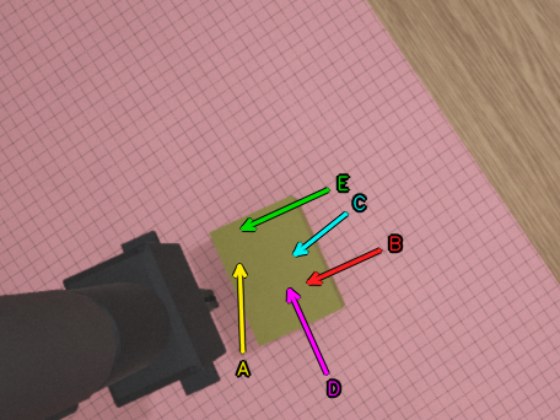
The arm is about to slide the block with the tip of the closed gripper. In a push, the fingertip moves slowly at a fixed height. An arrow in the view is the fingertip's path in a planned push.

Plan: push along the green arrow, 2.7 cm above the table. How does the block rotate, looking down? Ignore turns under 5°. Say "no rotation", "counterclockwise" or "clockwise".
counterclockwise
